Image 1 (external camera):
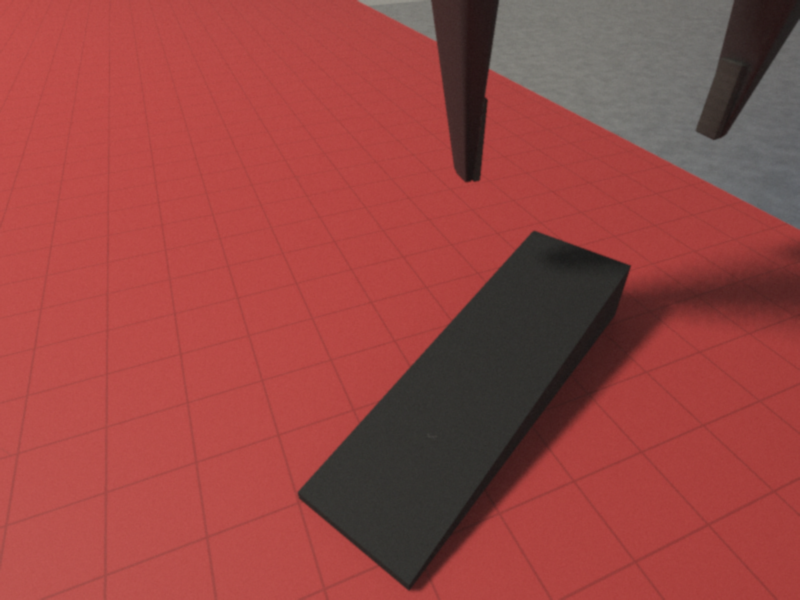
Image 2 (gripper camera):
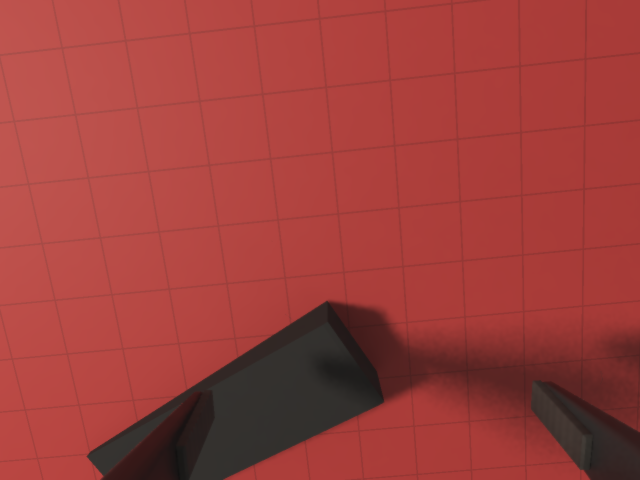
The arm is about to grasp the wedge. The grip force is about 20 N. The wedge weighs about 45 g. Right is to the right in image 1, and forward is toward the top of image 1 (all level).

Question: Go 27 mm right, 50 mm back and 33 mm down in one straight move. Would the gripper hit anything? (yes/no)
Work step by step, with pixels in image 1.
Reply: Path of the gripper's tip: (596, 154) to (721, 344)
Height above the table: 52 mm to 19 mm
Nothing is in the way.
Answer: no
